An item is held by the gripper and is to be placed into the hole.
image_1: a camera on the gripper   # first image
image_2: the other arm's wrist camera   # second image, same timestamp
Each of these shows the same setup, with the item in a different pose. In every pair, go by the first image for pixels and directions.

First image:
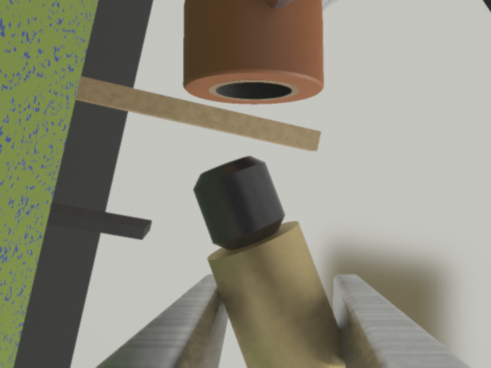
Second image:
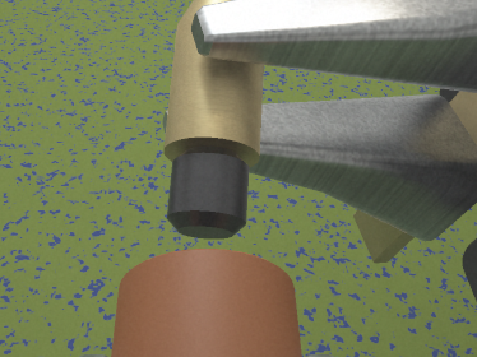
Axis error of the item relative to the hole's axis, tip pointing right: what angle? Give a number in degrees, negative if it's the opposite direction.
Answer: -20

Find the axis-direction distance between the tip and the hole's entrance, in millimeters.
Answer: 14

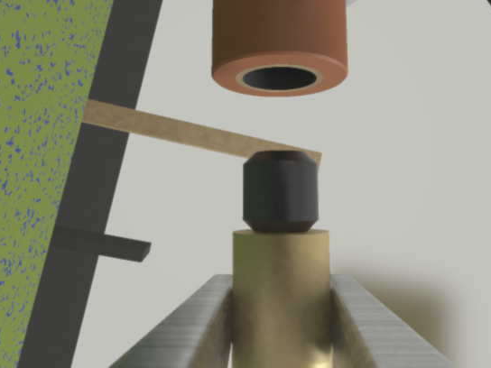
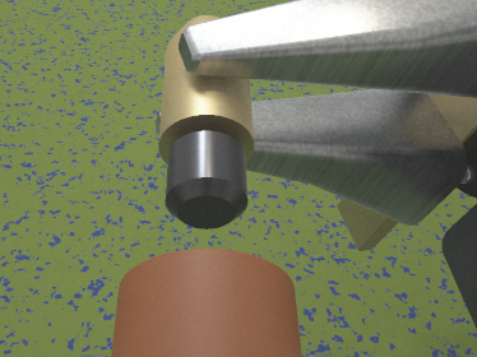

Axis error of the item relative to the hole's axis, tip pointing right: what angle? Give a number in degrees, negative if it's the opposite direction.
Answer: 0

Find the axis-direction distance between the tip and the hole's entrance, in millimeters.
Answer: 14

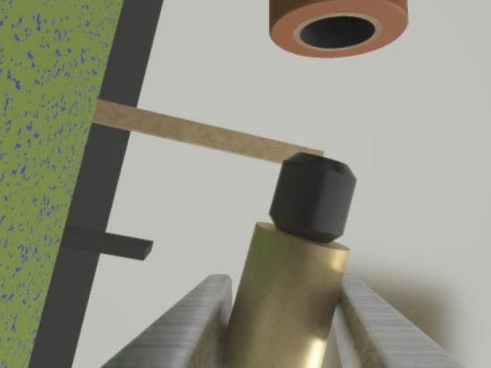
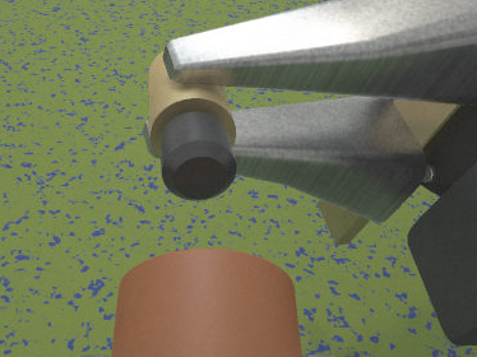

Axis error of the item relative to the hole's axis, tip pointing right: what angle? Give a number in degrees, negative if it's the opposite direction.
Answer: 16

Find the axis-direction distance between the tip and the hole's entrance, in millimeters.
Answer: 24

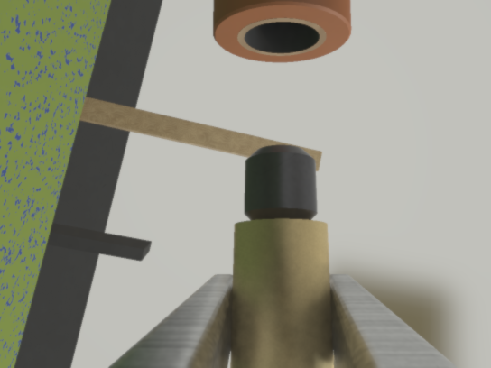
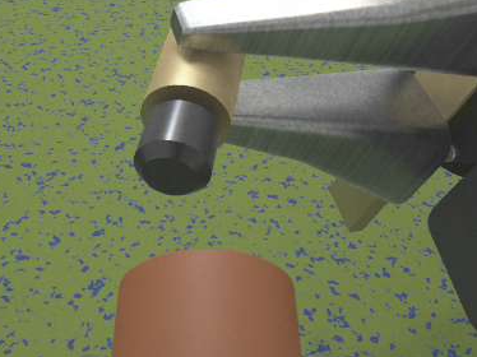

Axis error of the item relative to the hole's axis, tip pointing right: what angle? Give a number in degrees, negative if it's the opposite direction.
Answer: 0

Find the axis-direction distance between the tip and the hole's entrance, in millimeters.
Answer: 21
